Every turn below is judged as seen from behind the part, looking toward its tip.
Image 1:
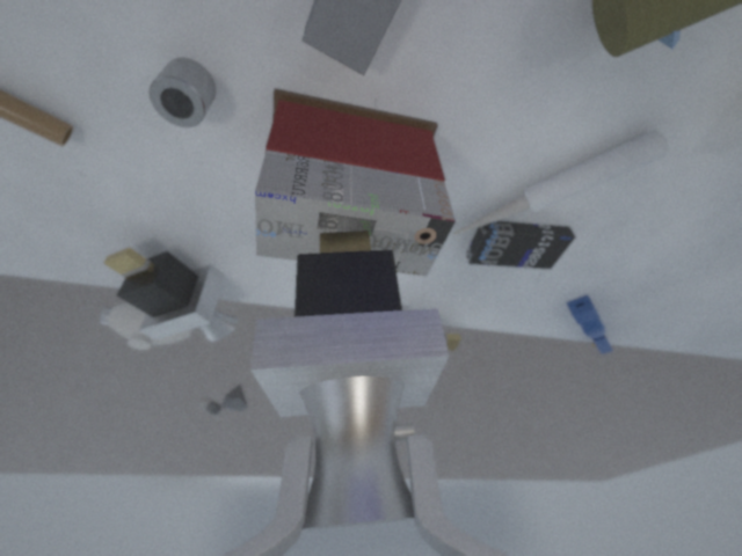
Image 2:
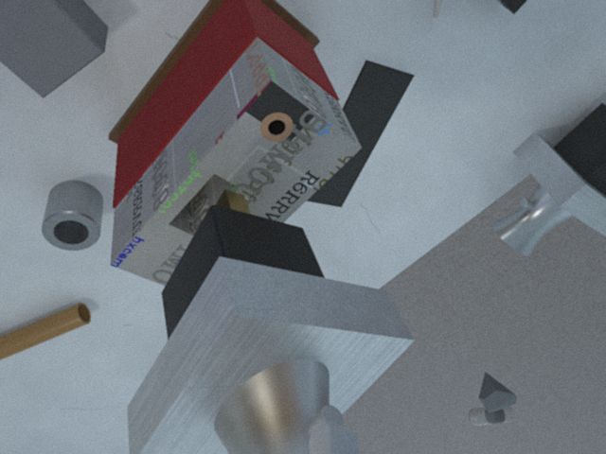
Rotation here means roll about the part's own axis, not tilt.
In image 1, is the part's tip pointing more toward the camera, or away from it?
Away
